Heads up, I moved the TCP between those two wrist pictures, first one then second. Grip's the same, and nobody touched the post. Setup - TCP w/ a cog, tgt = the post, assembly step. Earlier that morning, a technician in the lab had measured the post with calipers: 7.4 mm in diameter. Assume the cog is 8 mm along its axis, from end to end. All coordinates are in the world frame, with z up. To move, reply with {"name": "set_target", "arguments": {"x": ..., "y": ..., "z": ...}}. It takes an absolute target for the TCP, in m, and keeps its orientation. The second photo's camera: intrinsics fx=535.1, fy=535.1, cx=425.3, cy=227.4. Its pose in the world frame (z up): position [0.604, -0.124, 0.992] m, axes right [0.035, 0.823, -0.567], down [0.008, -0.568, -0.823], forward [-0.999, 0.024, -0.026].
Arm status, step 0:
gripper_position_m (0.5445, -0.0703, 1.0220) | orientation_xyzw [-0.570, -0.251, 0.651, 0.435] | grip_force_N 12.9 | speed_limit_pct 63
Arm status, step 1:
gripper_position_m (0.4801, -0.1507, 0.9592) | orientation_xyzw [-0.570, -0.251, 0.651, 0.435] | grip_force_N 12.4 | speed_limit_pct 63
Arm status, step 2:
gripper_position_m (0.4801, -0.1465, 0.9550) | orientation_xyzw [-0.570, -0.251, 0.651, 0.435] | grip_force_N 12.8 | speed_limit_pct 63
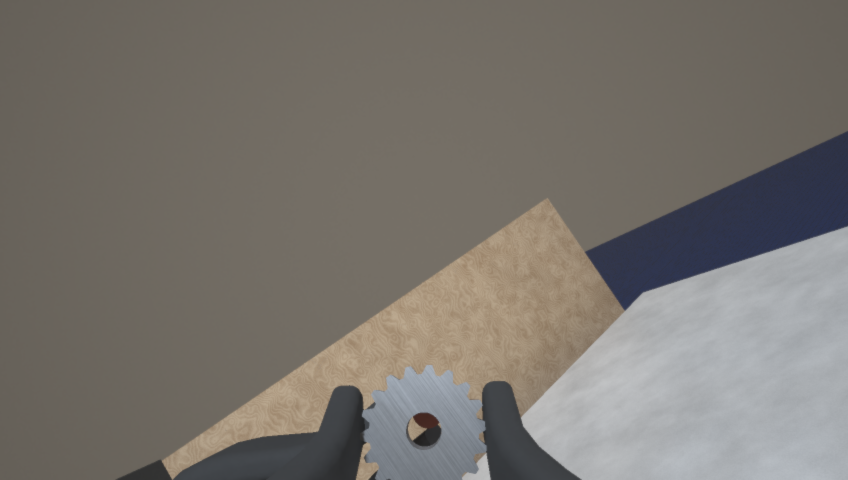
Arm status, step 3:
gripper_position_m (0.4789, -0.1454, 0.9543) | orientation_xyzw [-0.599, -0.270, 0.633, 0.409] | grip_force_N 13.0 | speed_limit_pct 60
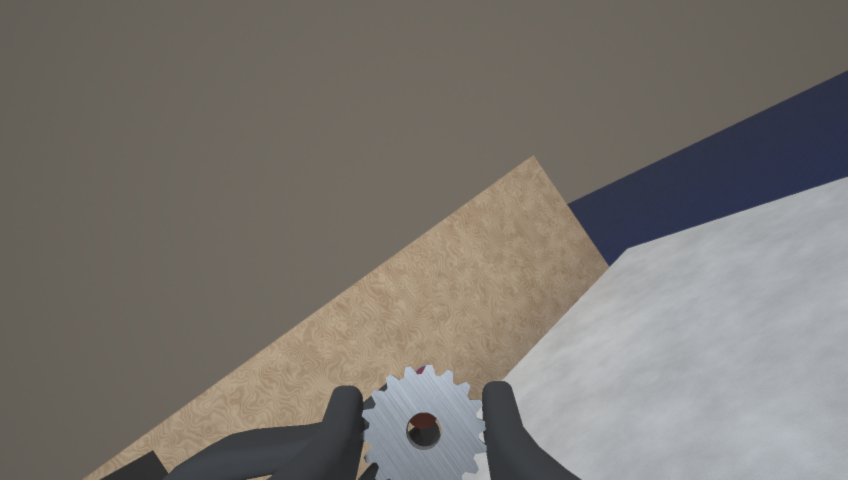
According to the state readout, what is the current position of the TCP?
(0.4789, -0.1454, 0.9543)

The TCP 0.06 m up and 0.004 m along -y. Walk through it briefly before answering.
Now at (0.4789, -0.1454, 0.9543)
Move by (0.0000, -0.0040, 0.0600)
x: 0.4789 + 0.0000 = 0.4789
y: -0.1454 - 0.0040 = -0.1494
z: 0.9543 + 0.0600 = 1.0143
Answer: {"name": "set_target", "arguments": {"x": 0.4789, "y": -0.1494, "z": 1.0143}}

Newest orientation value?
[-0.599, -0.270, 0.633, 0.409]

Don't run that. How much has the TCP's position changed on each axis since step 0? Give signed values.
(-0.0656, -0.0751, -0.0677)
